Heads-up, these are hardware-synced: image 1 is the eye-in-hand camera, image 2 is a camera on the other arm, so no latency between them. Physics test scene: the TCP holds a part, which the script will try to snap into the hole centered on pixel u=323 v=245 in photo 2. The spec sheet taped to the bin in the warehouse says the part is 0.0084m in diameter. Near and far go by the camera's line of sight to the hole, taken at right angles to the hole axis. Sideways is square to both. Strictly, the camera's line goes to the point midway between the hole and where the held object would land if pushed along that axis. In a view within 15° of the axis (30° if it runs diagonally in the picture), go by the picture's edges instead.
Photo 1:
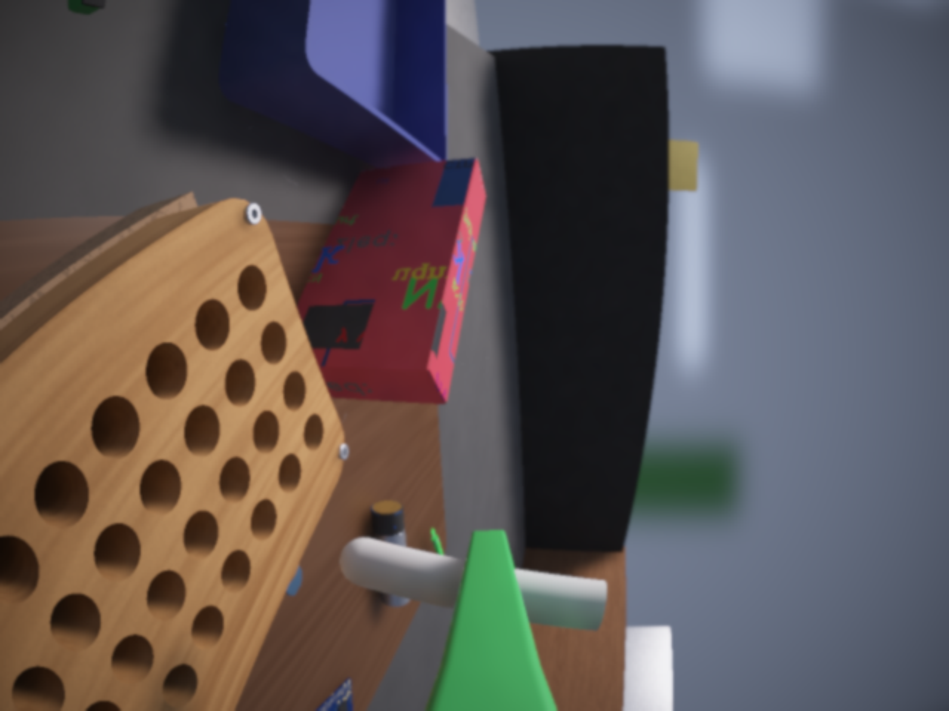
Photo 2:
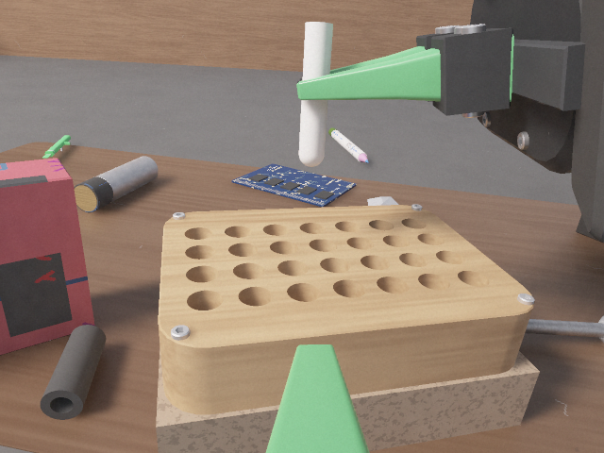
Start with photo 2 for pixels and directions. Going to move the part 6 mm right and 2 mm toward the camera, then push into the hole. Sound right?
Not yet. Tilt the part's back end 7.4 degrees toward the camera, pivoting on its tip. Then make that move, and push it straight in.
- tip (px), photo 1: x=342, y=555
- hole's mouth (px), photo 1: x=201, y=535
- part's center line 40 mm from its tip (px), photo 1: x=580, y=603
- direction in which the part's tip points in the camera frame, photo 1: [-0.98, -0.13, 0.16]
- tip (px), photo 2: x=310, y=166
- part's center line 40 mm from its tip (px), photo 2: x=318, y=35
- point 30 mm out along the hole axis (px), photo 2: x=331, y=162
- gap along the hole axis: 27 mm
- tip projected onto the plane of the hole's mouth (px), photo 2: x=305, y=240
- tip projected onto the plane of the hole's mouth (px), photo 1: x=225, y=525

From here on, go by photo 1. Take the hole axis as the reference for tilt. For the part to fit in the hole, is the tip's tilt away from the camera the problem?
No

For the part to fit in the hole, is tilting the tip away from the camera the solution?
Yes
